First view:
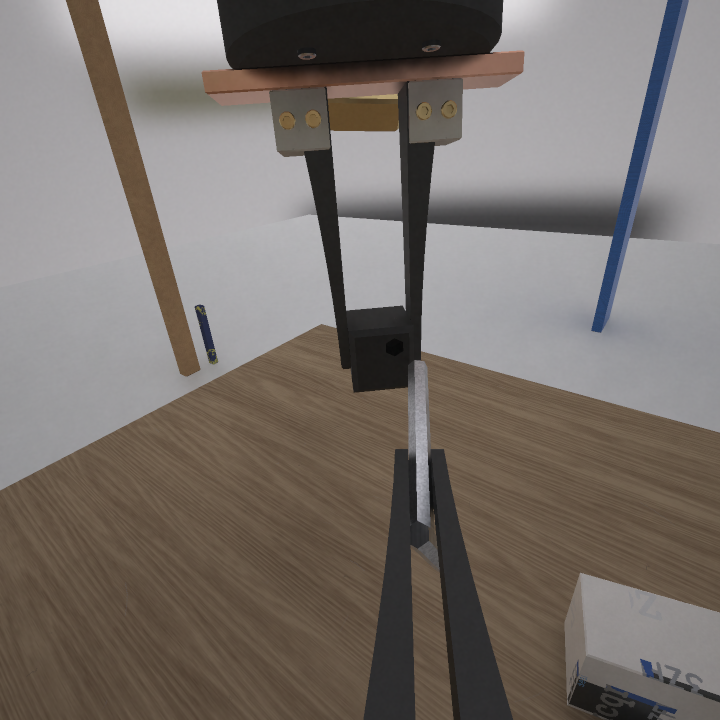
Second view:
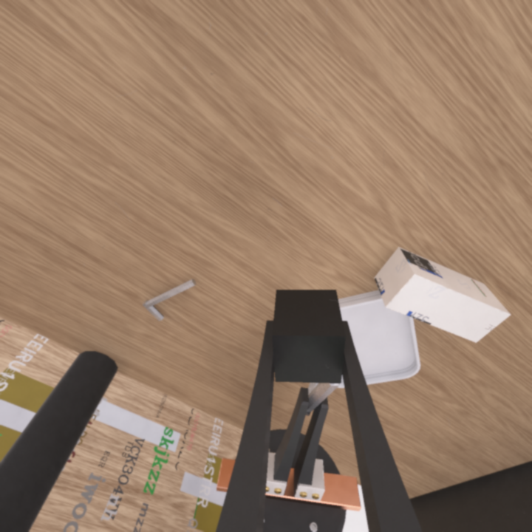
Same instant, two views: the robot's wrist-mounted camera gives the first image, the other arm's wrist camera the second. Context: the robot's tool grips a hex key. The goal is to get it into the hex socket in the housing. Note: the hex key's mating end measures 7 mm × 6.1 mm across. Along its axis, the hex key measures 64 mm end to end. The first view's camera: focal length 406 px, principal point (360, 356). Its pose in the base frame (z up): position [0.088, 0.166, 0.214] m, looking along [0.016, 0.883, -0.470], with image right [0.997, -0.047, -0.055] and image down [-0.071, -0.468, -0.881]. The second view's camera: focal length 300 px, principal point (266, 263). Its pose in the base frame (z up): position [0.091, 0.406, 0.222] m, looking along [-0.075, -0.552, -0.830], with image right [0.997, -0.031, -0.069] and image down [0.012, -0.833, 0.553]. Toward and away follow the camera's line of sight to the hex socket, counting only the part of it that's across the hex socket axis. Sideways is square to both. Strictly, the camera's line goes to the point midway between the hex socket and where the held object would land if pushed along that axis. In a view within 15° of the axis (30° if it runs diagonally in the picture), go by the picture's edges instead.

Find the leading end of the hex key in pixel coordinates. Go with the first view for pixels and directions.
(417, 365)
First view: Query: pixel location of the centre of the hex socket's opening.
(394, 347)
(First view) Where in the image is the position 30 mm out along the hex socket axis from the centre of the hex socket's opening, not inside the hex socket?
(409, 386)
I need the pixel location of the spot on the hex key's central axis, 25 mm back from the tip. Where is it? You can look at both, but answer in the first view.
(419, 424)
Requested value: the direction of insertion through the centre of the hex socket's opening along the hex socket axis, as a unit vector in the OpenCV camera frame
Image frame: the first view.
[-0.08, -0.42, 0.90]
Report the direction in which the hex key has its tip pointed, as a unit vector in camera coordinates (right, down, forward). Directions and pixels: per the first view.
[0.07, -0.74, 0.67]
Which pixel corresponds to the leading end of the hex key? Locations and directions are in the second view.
(333, 377)
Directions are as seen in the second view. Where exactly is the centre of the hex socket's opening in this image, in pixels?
(318, 370)
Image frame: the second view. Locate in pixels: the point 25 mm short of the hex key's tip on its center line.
(320, 392)
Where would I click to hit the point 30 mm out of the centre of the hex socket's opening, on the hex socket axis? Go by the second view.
(316, 415)
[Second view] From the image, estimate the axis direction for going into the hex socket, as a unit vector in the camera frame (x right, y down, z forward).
[-0.06, -0.86, -0.51]
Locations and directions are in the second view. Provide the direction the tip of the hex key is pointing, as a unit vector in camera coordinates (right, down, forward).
[0.08, -0.59, -0.80]
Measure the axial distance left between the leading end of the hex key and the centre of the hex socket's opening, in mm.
9.0
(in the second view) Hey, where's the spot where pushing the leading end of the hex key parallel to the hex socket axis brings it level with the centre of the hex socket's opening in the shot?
(335, 363)
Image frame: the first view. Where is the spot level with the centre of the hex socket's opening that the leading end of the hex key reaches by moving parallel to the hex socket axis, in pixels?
(412, 354)
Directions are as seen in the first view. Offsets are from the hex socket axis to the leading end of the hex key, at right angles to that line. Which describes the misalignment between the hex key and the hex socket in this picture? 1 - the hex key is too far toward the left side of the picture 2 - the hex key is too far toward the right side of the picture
2
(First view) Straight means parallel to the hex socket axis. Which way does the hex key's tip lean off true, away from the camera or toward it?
Toward
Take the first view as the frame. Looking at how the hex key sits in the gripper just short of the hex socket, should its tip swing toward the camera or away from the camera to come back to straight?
Its tip should swing 18° away from the camera.
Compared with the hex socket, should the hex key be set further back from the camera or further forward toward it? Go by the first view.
Further forward
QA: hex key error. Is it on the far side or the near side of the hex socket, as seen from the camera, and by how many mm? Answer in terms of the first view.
Far side, 5.9 mm
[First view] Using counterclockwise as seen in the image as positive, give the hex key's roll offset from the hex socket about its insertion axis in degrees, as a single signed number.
21
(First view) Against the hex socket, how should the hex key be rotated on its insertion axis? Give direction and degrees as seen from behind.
Clockwise 21°
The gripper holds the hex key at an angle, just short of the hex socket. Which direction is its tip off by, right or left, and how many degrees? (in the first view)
Right, 17 degrees
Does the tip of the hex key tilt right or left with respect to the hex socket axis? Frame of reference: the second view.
right
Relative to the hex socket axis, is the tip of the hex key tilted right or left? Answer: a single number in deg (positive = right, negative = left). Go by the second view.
13
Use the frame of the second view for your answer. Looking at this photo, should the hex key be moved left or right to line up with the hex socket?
It should be moved left.
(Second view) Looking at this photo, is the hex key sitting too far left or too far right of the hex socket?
It's sitting too far right.
